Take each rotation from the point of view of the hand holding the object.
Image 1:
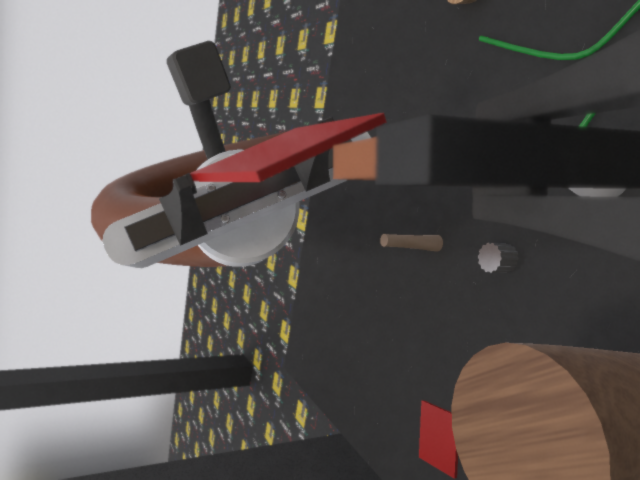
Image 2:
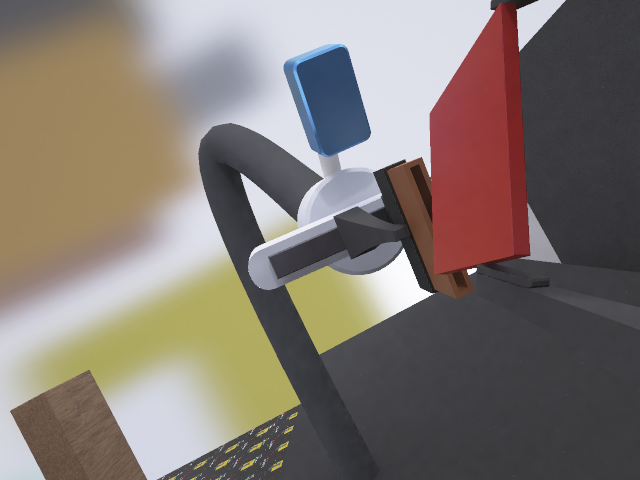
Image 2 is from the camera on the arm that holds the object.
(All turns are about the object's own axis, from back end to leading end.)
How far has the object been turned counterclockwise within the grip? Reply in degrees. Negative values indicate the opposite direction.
0
